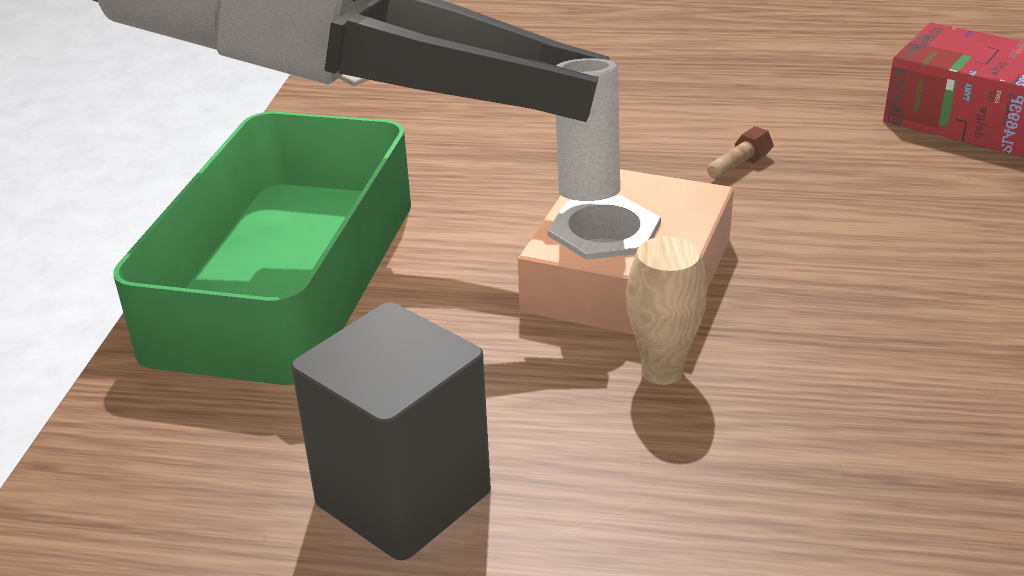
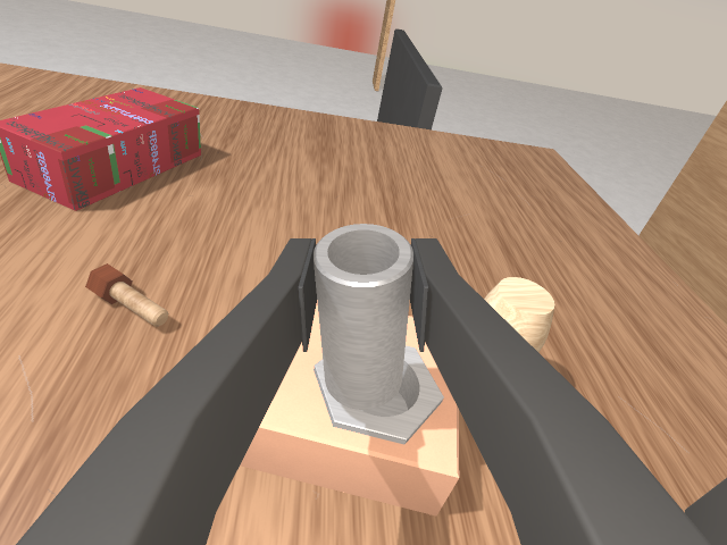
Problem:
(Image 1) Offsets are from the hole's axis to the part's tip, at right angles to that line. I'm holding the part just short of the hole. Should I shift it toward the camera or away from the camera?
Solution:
I should shift it toward the camera.
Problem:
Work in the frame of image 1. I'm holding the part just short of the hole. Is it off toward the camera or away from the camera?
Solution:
It's off away from the camera.
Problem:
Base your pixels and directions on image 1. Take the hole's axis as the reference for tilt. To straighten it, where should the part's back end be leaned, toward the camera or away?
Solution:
It should be leaned toward the camera.
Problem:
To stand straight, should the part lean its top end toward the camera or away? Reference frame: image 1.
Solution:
toward
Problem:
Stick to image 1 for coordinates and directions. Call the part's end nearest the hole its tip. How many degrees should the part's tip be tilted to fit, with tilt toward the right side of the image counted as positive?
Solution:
-2°
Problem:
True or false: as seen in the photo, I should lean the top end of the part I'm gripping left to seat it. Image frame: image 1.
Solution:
False
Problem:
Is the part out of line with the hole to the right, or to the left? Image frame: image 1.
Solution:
left
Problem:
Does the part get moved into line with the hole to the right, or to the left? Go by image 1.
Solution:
right
